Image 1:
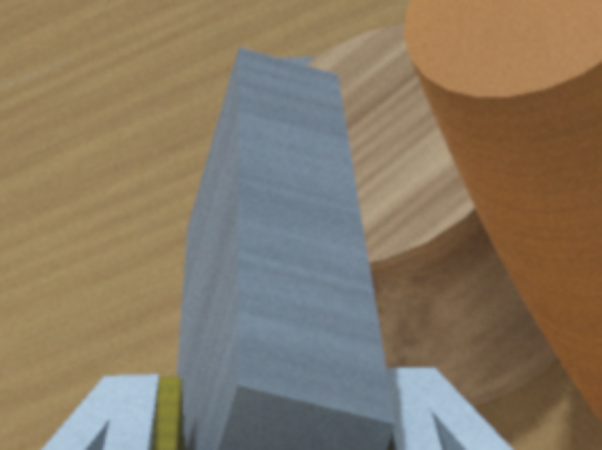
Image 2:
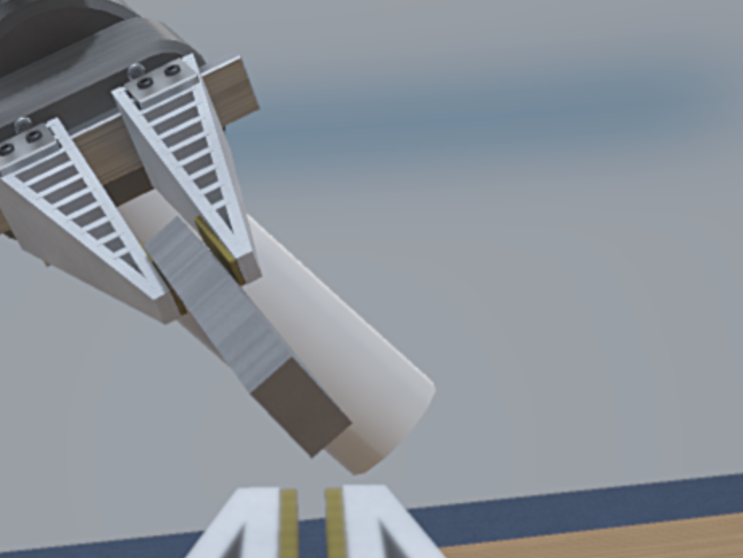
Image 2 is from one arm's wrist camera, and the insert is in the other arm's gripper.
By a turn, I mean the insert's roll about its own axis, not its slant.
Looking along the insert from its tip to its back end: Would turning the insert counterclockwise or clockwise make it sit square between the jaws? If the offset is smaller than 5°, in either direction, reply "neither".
clockwise

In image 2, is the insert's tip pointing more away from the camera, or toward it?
toward
